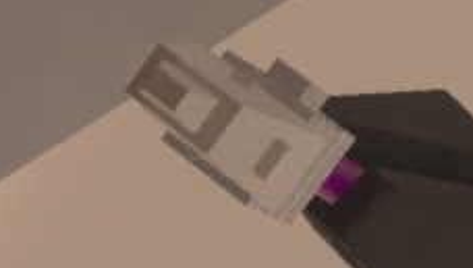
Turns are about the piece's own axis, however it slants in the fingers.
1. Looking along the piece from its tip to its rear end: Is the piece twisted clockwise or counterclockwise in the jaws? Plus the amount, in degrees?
7.5 degrees counterclockwise
